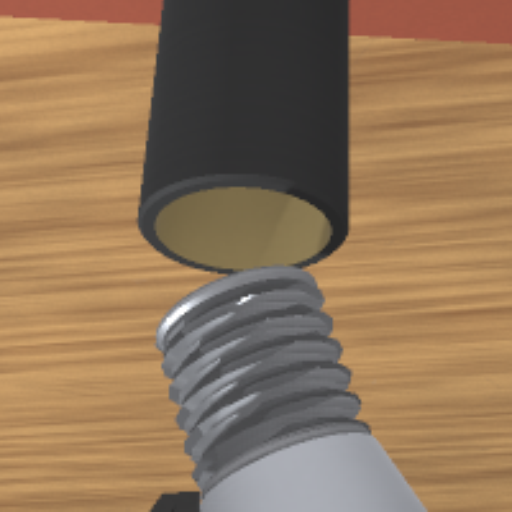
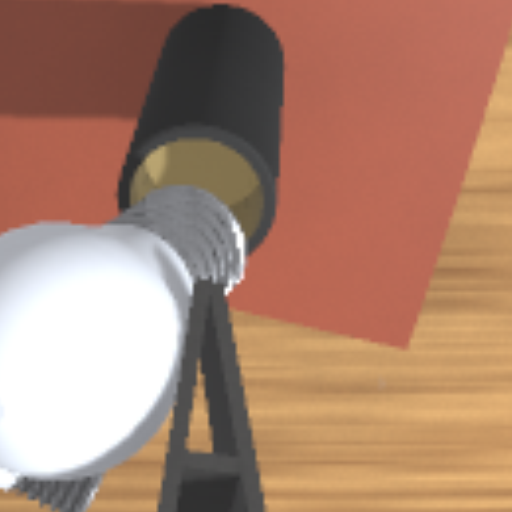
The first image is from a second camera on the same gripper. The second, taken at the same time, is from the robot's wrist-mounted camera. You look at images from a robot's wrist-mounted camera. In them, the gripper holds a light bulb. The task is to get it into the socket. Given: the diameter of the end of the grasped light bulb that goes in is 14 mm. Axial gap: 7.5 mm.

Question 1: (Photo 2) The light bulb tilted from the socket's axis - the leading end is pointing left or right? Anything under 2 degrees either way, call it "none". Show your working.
Leading end at (189, 243)
30 mm back along its center line: (49, 356)
If it were straight, that would be at (160, 393)
The difference has a component of 116.3 px left
At about 11.32 px/mm, that's 116.3 / 11.32 = 10.3 mm
Its back end leans asin(10.3 / 30) = 20° that way, so its leading end points right
Final answer: Right

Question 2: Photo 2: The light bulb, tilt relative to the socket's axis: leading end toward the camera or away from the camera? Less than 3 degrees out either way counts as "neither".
neither

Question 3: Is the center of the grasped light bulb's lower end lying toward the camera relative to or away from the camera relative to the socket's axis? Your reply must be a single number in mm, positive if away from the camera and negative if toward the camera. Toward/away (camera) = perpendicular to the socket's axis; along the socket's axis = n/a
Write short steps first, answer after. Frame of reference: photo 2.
Photo 2: leading end at (189, 243), socket at (196, 201)
Photo 1: leading end at (235, 307), socket at (243, 230)
Let g be the gap along the axis, d the offset away from photo 2's camera, and s the offset to the right in photo 2
s ≈ 0.2 mm
In photo 2 it looks 4.6 mm out along the axis: 0.42 g + 0.91 d = 4.6
In photo 1 it looks 6.0 mm out along the axis: 0.89 g - 0.45 d + 0.02 s = 6.0
Solving: g = 7.5 mm, d = 1.6 mm
Final answer: 1.6

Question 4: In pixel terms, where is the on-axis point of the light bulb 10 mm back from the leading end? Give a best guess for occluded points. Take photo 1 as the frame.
(273, 426)

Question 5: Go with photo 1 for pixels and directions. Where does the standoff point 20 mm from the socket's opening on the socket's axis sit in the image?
(228, 473)

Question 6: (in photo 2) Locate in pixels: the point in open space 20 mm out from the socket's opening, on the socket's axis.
(180, 284)

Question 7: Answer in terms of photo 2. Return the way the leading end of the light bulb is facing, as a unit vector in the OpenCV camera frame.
[0.47, -0.36, 0.81]

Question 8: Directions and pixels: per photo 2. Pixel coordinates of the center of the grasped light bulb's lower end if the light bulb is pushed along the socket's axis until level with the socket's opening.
(195, 214)

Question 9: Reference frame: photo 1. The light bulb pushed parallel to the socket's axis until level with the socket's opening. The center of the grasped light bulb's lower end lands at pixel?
(241, 221)

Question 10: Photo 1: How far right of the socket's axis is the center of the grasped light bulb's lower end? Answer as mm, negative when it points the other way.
-0.2
